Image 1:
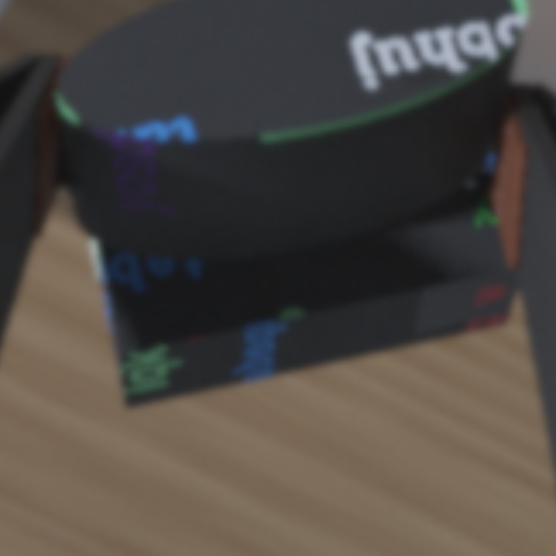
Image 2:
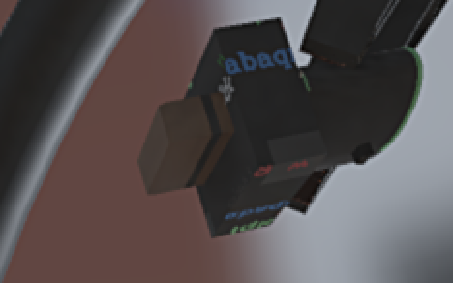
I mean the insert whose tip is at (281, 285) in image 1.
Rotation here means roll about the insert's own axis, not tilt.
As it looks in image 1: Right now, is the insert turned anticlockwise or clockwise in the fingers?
Anticlockwise
